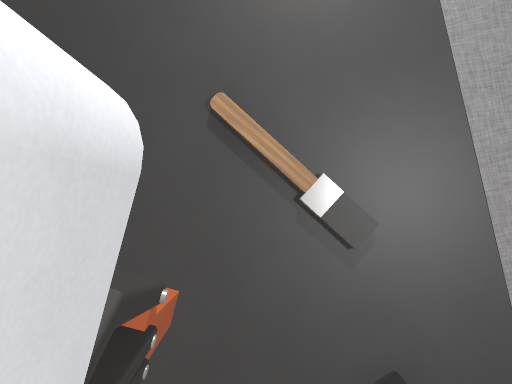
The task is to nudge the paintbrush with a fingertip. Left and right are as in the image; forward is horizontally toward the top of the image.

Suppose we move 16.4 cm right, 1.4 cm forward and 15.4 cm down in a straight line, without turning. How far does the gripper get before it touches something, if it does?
All the way
